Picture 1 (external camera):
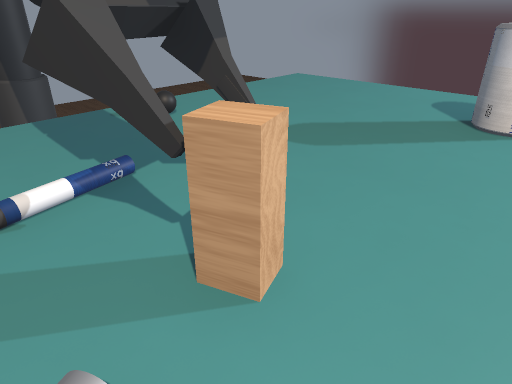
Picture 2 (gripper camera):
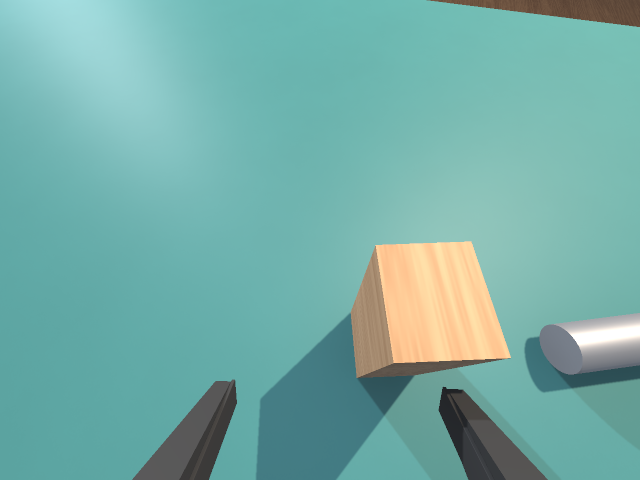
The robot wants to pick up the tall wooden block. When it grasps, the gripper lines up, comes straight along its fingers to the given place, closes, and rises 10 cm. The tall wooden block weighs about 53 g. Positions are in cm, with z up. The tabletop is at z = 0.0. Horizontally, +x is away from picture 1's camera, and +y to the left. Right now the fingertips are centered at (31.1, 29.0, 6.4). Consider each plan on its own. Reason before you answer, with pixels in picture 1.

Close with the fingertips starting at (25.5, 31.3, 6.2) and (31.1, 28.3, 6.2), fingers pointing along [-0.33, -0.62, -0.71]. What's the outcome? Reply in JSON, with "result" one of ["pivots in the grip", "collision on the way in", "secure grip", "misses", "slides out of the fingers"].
Open fingertips: (154, 180) and (236, 136)
Their height above the table: 6.2 cm
Way in: clear.
The fingers overlap it by 0.3 cm from their tips.
They meet a corner or a slope.
That's too steep for friction to hold.
Answer: {"result": "slides out of the fingers"}

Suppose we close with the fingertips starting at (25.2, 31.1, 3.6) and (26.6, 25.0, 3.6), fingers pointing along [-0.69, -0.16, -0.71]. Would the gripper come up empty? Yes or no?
Open fingertips: (163, 240) and (306, 222)
Their height above the table: 3.6 cm
Way in: clear.
The fingers overlap it by 5.8 cm from their tips.
Width at the pads: 4.5 cm
Once gripped, the pads press on it head-on.
Weight: about 53 g
Center of mass: (239, 201)
The pads can hold that.
Answer: No

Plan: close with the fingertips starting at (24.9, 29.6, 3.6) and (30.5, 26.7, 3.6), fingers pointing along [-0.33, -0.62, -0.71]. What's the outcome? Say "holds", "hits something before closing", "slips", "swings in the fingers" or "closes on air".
Open fingertips: (198, 242) and (266, 184)
Their height above the table: 3.6 cm
Way in: clear.
The fingers overlap it by 2.7 cm from their tips.
Width at the pads: 3.0 cm
Once gripped, the pads press on it head-on.
Weight: about 53 g
Center of mass: (239, 201)
The pads can hold that.
Answer: holds

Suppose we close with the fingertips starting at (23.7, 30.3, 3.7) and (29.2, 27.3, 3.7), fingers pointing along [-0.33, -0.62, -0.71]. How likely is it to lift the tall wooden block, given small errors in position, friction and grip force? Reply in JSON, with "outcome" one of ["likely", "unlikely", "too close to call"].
Open fingertips: (176, 259) and (255, 193)
Their height above the table: 3.7 cm
Way in: clear.
The fingers overlap it by 2.8 cm from their tips.
Width at the pads: 3.0 cm
Once gripped, the pads press on it head-on.
Weight: about 53 g
Center of mass: (239, 201)
The pads can hold that.
Answer: {"outcome": "likely"}

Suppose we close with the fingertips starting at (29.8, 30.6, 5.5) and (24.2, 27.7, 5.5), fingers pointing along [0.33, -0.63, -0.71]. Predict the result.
Open fingertips: (189, 158) and (243, 212)
Their height above the table: 5.5 cm
Way in: clear.
The fingers overlap it by 1.8 cm from their tips.
They meet a corner or a slope.
That's too steep for friction to hold.
Answer: It slips out as the fingers close.

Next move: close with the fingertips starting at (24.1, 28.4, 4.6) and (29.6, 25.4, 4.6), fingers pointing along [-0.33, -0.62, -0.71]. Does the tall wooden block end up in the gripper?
Open fingertips: (227, 235) and (292, 176)
Their height above the table: 4.6 cm
Way in: clear.
The fingers overlap it by 4.9 cm from their tips.
Width at the pads: 3.1 cm
Once gripped, the pads press on it head-on.
Weight: about 53 g
Center of mass: (239, 201)
The pads can hold that.
Answer: Yes

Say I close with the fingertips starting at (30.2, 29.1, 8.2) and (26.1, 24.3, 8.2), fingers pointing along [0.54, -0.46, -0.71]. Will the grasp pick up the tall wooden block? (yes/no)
Open fingertips: (218, 103) and (332, 127)
Their height above the table: 8.2 cm
Way in: clear.
The fingers overlap it by 0.9 cm from their tips.
Width at the pads: 3.7 cm
Once gripped, the pads press on it about 10° from head-on.
Weight: about 53 g
Center of mass: (239, 201)
The pads can hold that.
Answer: yes

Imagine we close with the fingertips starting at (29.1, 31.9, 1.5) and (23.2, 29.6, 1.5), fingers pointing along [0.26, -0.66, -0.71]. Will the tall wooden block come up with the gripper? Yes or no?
Open fingertips: (170, 232) and (198, 313)
Their height above the table: 1.5 cm
Way in: clear.
Between the pads: nothing. They close 0.6 cm short of it.
Answer: No
